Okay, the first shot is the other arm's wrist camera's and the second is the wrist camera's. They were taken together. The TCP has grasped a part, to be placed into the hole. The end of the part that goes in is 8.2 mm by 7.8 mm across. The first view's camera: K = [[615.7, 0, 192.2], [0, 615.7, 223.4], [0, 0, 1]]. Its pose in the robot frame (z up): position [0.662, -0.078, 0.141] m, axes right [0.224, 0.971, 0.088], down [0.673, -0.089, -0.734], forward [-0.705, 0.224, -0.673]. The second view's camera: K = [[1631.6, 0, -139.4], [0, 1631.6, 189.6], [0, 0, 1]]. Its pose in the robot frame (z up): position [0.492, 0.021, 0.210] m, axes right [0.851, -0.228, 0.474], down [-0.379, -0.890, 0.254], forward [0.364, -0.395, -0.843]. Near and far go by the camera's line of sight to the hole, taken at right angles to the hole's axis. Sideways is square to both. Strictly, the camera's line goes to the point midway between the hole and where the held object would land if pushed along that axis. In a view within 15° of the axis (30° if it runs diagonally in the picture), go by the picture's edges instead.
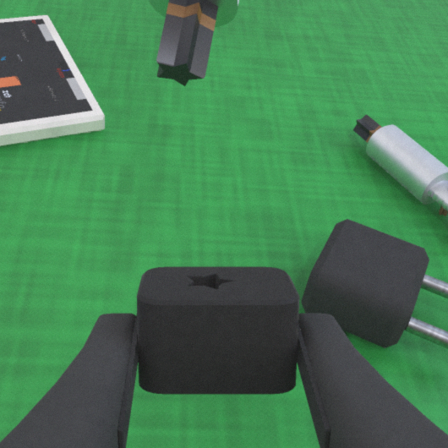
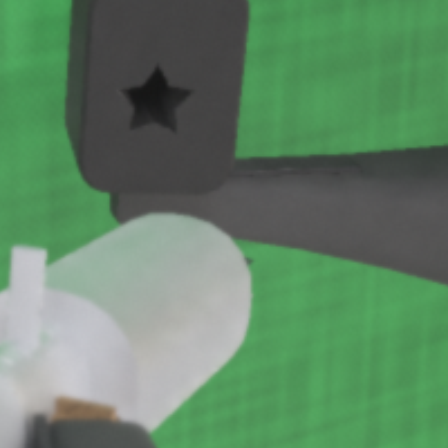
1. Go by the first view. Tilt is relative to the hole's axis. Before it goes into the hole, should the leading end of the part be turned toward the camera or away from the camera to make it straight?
away
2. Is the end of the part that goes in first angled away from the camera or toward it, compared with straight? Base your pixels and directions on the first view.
toward
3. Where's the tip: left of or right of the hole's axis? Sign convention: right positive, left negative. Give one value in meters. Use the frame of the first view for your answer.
-0.0050
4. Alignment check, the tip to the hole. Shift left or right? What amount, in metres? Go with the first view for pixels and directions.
right, 0.0050 m
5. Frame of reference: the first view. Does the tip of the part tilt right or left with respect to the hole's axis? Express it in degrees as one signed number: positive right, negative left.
-10
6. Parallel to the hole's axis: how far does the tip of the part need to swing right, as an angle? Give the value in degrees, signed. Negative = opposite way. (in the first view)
10
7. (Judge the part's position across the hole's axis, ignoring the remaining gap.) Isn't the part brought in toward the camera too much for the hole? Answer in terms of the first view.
Yes
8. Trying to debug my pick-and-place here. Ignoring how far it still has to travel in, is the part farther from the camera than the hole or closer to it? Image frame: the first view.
Closer
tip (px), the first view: (177, 73)
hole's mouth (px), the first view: (208, 280)
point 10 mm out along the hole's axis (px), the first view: (208, 224)
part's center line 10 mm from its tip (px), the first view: (189, 18)
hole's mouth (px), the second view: (155, 102)
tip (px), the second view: (212, 265)
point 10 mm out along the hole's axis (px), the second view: (168, 131)
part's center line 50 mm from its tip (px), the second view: (19, 404)
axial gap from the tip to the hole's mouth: 0.0347 m
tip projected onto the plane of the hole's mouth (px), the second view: (158, 142)
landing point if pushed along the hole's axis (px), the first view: (179, 282)
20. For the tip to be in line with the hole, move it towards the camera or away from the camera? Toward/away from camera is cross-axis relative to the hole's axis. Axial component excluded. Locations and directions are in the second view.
towards
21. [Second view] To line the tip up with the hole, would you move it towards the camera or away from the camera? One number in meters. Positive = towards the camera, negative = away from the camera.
0.0048
